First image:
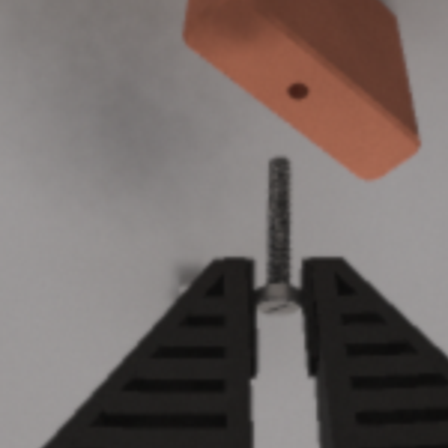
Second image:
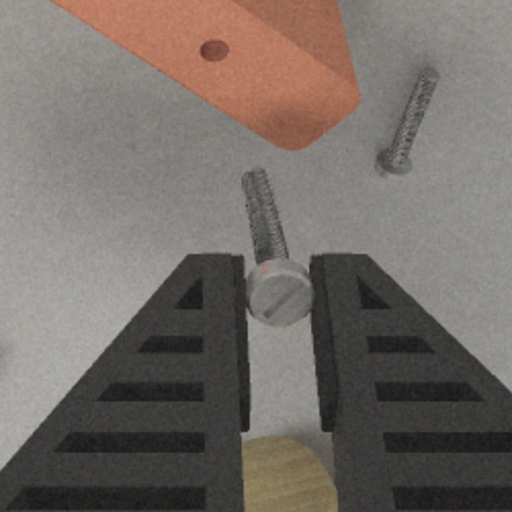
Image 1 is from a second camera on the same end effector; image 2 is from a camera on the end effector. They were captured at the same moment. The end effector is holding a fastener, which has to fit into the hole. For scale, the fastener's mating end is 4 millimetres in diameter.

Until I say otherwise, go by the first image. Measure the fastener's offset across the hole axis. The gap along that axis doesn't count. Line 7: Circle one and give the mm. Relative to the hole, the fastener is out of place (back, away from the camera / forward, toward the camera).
Forward, toward the camera, 3 mm
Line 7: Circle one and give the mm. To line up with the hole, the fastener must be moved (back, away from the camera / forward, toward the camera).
Back, away from the camera, 3 mm
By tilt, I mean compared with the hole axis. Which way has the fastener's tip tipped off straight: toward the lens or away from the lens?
Toward the lens, by 16.6°.
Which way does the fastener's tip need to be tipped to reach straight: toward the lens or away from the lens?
Away from the lens, by 16.6°.
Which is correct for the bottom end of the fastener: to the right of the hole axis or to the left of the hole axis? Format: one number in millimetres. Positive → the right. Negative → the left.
-4
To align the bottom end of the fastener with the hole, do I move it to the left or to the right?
Right
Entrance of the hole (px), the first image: [298, 91]
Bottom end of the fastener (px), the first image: [279, 161]
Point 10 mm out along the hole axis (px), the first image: [299, 124]
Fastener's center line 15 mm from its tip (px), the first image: [278, 240]
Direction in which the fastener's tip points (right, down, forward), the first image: [0.05, -0.82, 0.57]
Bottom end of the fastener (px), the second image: [256, 179]
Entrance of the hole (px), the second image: [214, 50]
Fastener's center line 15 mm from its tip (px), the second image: [268, 241]
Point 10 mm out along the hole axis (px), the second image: [219, 97]
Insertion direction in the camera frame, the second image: [-0.06, -0.63, 0.78]
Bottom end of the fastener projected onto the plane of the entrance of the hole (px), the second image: [240, 63]
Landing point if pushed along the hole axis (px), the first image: [279, 79]
